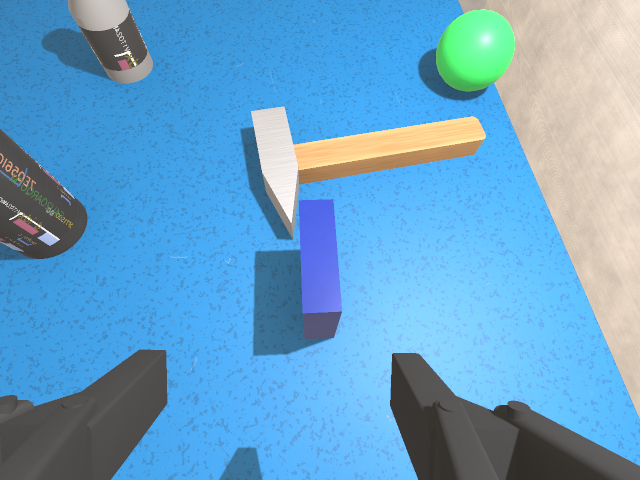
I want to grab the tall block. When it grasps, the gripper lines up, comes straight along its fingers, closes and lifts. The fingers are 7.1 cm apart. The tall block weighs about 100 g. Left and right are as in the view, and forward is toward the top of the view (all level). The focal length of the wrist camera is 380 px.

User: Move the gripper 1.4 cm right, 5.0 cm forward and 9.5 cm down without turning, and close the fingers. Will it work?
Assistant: Yes

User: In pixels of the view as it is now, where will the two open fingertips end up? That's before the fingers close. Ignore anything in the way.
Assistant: [259, 302] and [377, 304]

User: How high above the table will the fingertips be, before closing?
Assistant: 5.2 cm

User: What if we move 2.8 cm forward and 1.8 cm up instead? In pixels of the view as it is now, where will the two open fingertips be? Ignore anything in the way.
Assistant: [162, 274] and [395, 277]

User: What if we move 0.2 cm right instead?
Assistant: [173, 377] and [396, 380]
